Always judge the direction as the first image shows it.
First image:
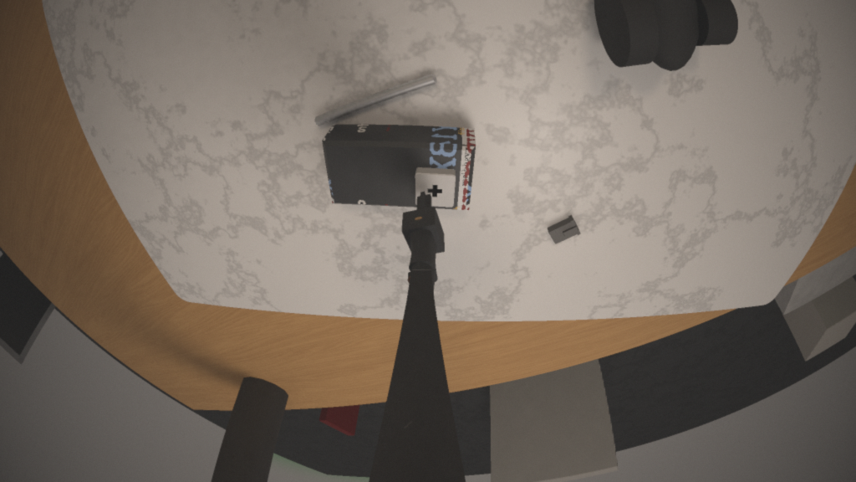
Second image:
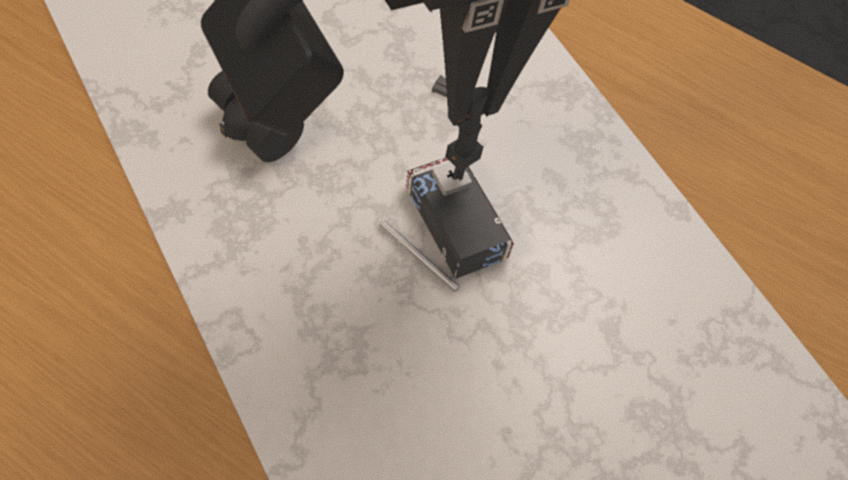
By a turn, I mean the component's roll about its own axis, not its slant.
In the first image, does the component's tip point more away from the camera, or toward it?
away
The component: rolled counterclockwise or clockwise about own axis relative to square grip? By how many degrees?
counterclockwise, 15.0°
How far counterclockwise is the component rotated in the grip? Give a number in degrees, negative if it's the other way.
+15.0
